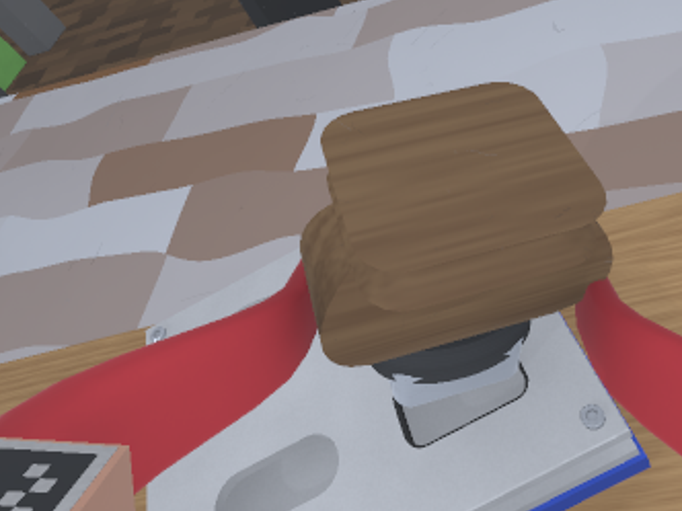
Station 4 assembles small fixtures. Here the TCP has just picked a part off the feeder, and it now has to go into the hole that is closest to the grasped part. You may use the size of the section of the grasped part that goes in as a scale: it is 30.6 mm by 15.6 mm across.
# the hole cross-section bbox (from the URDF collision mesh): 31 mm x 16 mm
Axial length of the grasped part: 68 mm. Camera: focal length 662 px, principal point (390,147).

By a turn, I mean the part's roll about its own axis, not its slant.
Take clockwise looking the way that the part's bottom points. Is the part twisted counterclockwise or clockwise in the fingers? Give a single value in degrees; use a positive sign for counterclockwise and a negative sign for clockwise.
20
